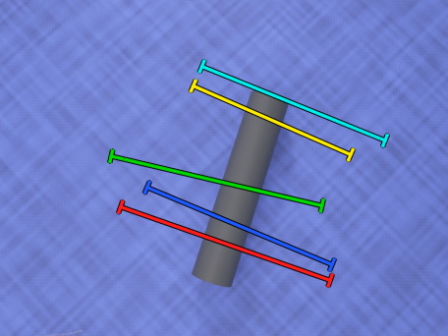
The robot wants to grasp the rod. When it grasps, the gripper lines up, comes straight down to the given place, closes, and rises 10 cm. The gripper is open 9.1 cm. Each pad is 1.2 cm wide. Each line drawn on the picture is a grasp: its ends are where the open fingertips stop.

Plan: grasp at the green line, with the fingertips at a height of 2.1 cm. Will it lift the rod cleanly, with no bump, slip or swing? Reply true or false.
false
